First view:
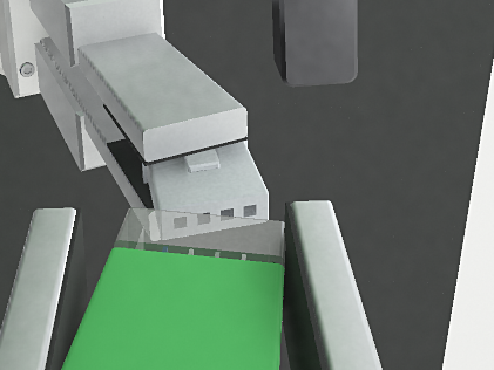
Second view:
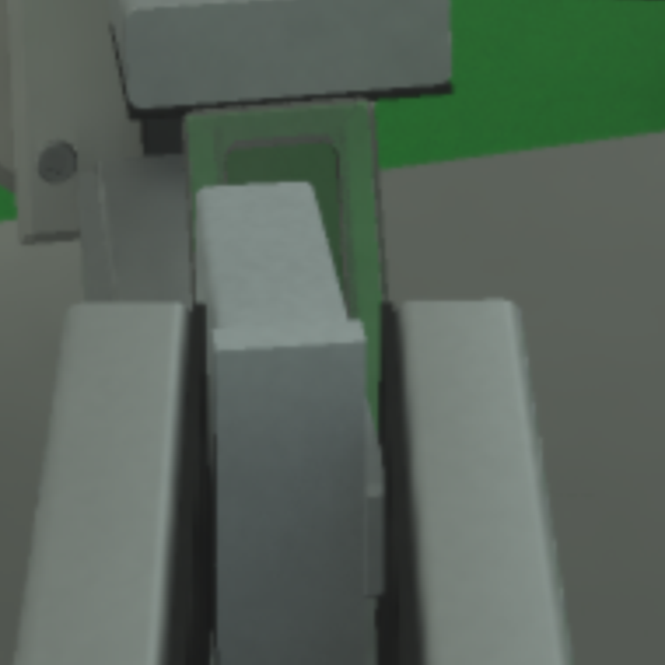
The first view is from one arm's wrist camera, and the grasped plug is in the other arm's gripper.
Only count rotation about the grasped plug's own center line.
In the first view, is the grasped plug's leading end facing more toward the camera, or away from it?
Toward

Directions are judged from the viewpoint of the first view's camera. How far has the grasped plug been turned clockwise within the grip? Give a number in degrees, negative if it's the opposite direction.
0

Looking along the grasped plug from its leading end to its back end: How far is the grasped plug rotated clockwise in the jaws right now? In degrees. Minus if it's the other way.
0

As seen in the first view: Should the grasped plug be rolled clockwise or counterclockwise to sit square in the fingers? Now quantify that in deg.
0 deg

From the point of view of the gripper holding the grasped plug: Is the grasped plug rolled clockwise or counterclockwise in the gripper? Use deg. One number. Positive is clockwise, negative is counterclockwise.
0
